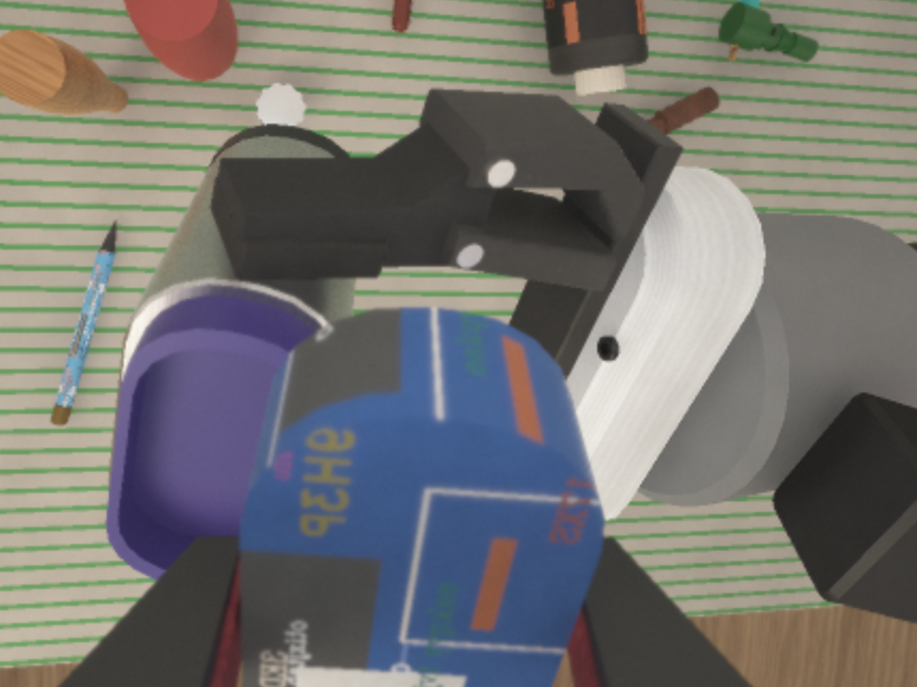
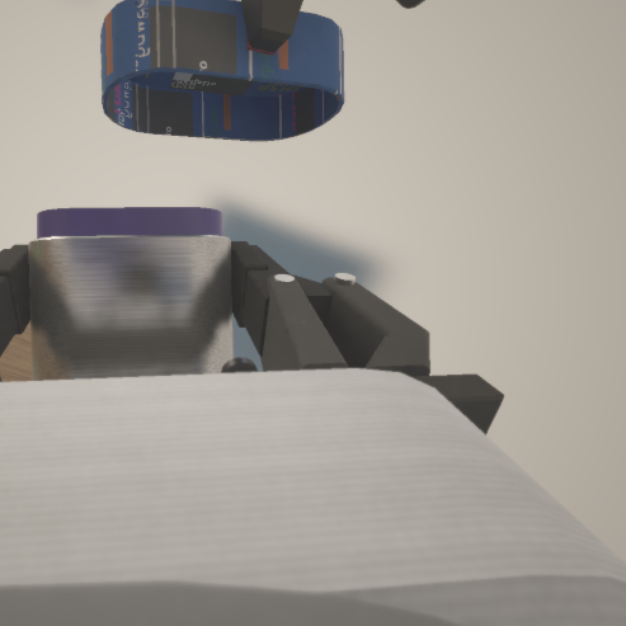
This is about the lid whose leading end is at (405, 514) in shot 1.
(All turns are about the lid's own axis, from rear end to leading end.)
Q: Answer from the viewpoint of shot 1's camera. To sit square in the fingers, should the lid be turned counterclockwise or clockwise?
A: Counterclockwise

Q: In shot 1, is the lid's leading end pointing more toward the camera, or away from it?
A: Away
